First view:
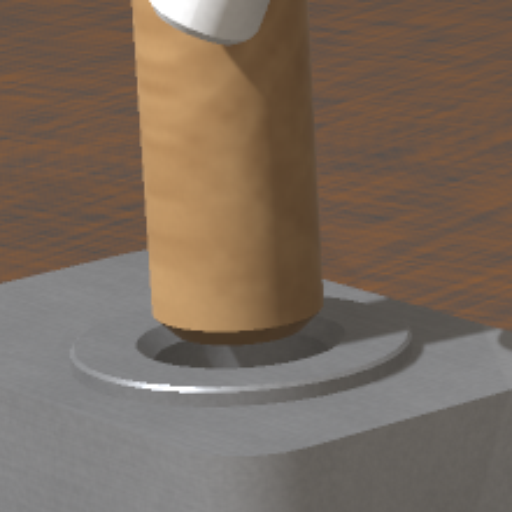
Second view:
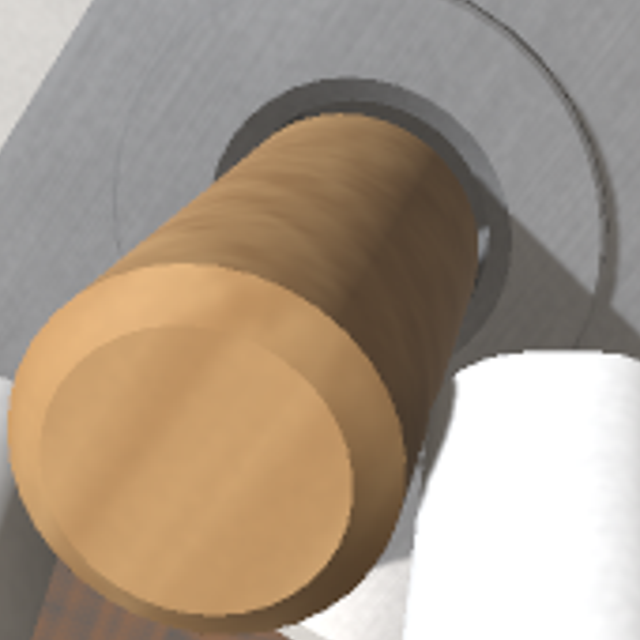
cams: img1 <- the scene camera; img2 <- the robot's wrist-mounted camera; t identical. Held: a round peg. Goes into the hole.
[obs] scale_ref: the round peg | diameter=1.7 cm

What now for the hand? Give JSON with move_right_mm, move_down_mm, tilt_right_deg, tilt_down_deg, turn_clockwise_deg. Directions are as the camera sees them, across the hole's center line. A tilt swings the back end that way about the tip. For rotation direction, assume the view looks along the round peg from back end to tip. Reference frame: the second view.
{"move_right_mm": 0.1, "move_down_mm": 0.1, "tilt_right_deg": 0, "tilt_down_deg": 0, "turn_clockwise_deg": 0}
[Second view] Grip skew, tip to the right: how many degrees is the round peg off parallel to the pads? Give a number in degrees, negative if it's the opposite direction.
-1
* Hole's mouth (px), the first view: (240, 338)
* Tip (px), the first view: (239, 327)
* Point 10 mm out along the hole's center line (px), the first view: (235, 240)
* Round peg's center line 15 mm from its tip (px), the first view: (230, 179)
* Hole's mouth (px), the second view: (360, 235)
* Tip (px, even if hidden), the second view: (356, 238)
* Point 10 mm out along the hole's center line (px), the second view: (337, 270)
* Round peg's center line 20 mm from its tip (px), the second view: (303, 317)
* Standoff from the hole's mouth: 1.2 mm
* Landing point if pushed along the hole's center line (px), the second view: (358, 234)
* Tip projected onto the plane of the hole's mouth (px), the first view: (239, 338)
